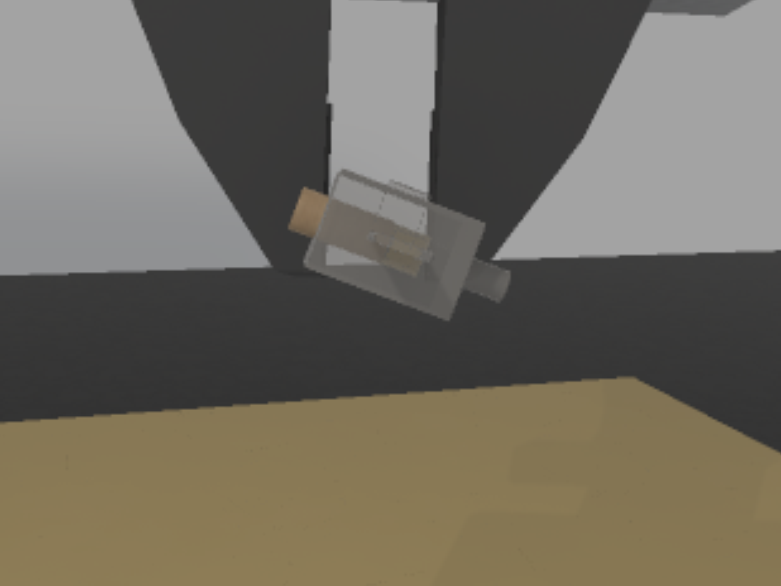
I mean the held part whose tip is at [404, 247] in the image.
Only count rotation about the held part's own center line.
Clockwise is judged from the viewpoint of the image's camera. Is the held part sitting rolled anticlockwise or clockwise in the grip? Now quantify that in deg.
18.5° clockwise
